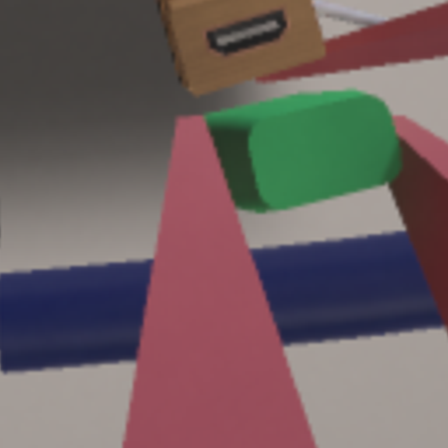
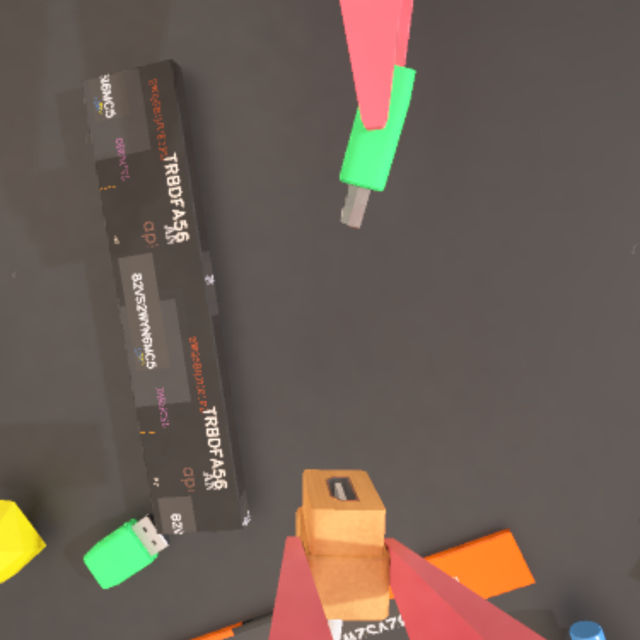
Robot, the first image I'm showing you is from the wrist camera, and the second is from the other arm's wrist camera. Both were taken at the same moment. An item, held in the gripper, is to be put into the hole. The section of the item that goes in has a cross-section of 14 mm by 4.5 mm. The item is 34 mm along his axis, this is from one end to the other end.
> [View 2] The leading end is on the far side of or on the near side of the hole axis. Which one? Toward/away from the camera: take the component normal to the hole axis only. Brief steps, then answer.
View 2: leading end at x=349, y=223, hole at x=340, y=488
View 1: leading end at x=238, y=145, hole at x=247, y=34
Let g be the gap along the axis, d the offset away from view 2's camera, and s the offset to the right in view 2
s ≈ -0.1 mm
In view 2 it looks 60.7 mm out along the axis: 0.94 g + 0.35 d = 60.7
In view 1 it looks -8.6 mm across the axis (right is positive): -0.91 d + 0.4 s = -8.6
Solving: g = 61.1 mm, d = 9.4 mm
Final answer: far side
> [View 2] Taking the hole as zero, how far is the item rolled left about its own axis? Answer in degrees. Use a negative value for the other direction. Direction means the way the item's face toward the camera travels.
6
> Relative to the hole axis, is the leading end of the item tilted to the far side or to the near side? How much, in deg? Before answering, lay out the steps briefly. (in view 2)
If it were straight, the item would be seen about 95° from end-on
It's seen about 84° from end-on
Its tail end leans 95 - 84 = 11° to the near side, so its leading end points to the far side
Final answer: far side, 11 degrees
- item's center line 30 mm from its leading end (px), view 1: x=314, y=150
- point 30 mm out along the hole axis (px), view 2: x=345, y=360
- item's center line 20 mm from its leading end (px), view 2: x=373, y=135
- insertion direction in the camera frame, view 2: [-0.02, 0.99, 0.11]
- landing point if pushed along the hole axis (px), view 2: x=341, y=474
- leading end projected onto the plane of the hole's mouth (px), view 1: x=196, y=42
